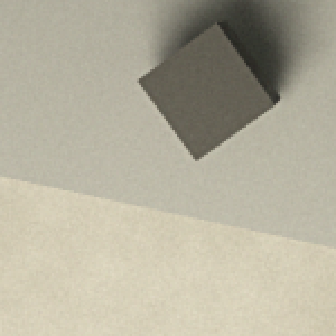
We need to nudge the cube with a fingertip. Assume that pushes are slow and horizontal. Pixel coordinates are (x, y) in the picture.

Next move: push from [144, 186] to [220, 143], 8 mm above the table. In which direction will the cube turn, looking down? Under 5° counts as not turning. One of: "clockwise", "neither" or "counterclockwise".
counterclockwise
